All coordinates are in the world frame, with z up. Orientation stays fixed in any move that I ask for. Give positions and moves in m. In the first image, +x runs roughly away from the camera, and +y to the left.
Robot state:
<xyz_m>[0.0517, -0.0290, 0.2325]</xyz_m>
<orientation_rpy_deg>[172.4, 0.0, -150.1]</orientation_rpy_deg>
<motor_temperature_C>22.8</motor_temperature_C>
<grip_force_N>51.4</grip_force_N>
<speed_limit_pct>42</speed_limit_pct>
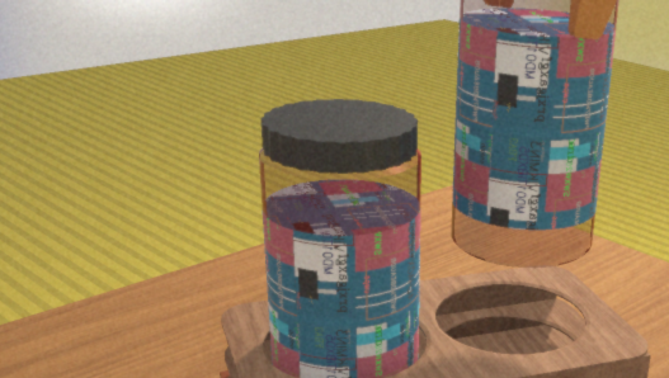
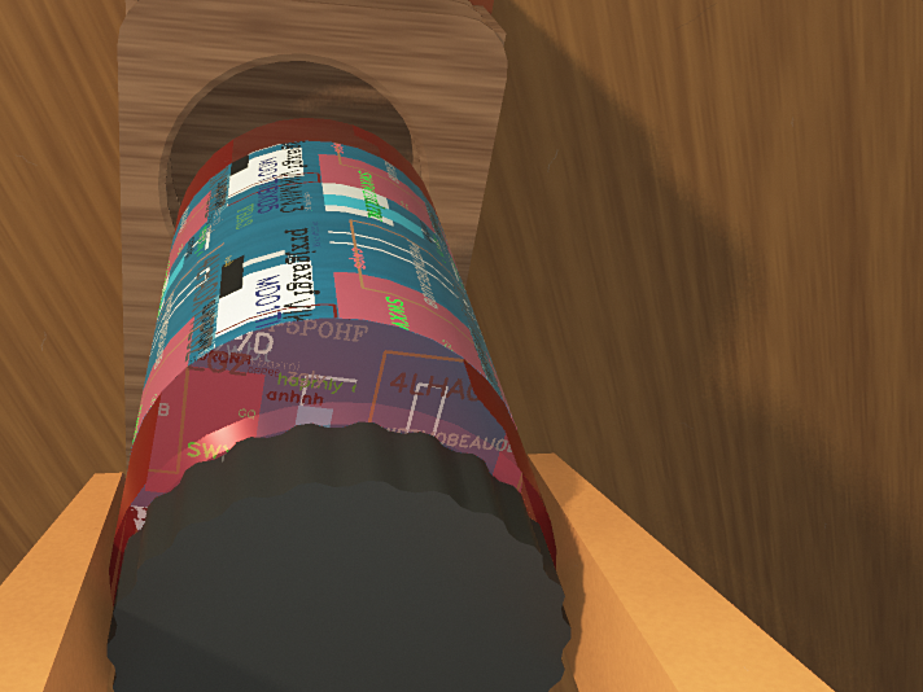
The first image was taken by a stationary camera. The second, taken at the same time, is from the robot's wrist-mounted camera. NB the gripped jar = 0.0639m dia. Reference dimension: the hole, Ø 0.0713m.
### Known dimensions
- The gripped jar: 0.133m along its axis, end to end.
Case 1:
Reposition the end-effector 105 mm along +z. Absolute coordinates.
[0.0517, -0.0290, 0.3375]
